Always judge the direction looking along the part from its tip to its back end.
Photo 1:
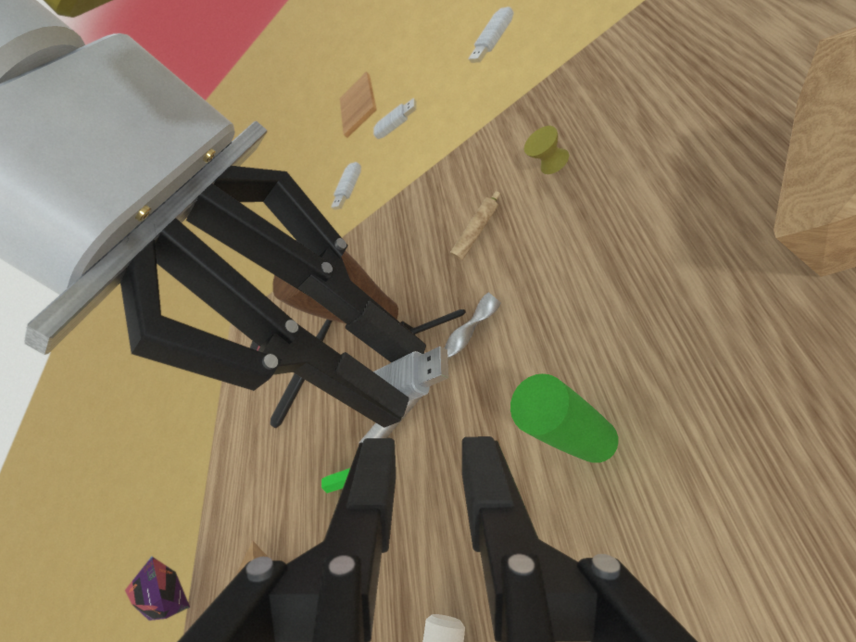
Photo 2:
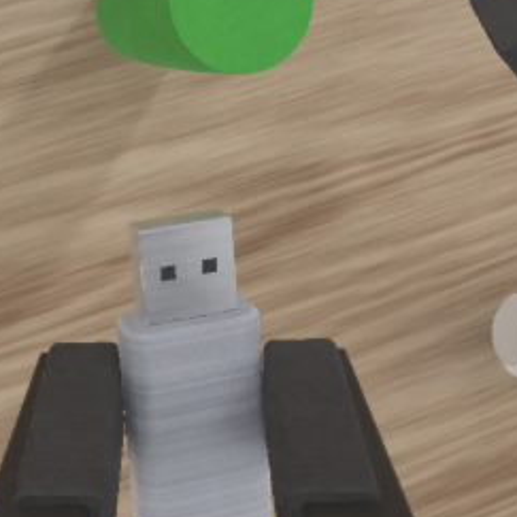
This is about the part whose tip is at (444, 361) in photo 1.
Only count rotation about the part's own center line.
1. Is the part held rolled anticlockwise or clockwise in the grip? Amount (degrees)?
18° anticlockwise
